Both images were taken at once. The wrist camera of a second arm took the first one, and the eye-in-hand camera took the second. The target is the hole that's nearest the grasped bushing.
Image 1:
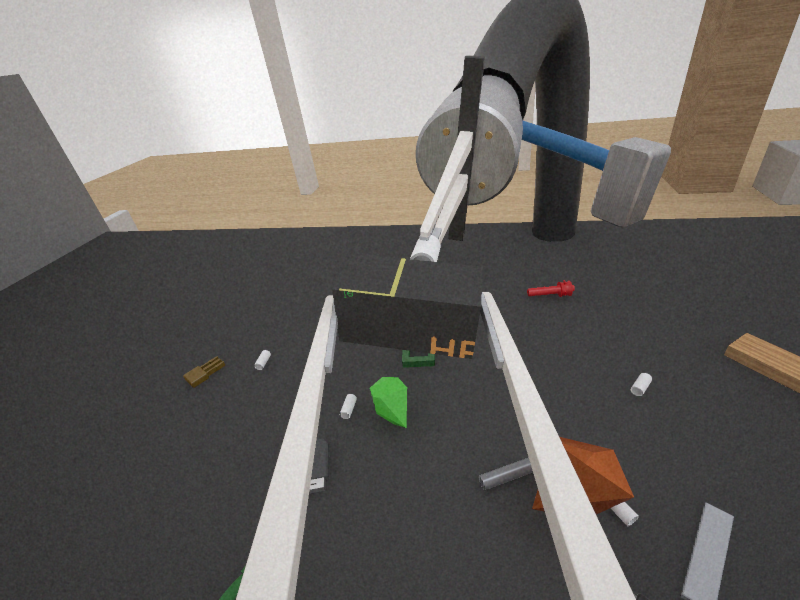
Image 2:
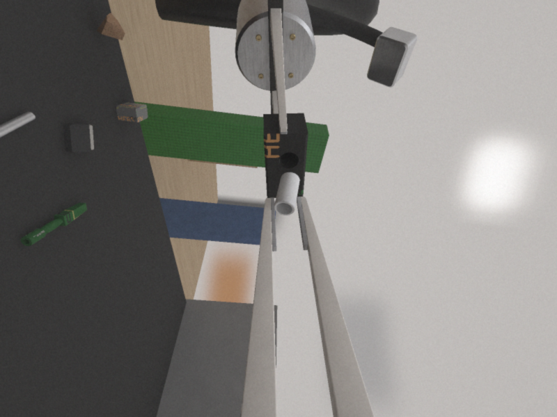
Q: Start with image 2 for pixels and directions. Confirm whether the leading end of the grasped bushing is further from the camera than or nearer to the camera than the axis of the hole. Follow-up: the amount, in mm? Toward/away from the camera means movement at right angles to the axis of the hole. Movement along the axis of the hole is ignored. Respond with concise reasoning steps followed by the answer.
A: Image 2: tip at (290, 179), hole at (288, 160)
Image 1: tip at (421, 265), hole at (433, 282)
Let g be the gap along the axis, d the offset away from image 2's camera, and s the offset to the right in image 2
s ≈ -0.5 mm
In image 2 it looks 11.2 mm out along the axis: 0.6 g + 0.8 d = 11.2
In image 1 it looks -6.1 mm across the axis (right is positive): -1.0 d = -6.1
Solving: g = 10.5 mm, d = 6.1 mm
Answer: 6.1 mm further
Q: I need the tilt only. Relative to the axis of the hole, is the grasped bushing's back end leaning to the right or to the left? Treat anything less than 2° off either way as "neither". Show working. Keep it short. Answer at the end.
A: Tip at (290, 179)
20 mm back along its center line: (285, 203)
If it were straight, that would be at (292, 203)
The difference has a component of 7.4 px to the left
At about 1.83 px/mm, that's 7.4 / 1.83 = 4.0 mm
Its back end leans asin(4.0 / 20) = 12° that way, so its tip points to the right
Answer: Left
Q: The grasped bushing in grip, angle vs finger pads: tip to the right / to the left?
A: Right
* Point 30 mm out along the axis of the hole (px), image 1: (441, 242)
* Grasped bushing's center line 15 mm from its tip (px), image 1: (426, 252)
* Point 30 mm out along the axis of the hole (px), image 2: (292, 194)
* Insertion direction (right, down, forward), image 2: [-0.04, -0.72, 0.69]
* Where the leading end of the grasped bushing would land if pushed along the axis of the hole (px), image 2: (289, 168)
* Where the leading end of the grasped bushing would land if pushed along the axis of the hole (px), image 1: (418, 280)
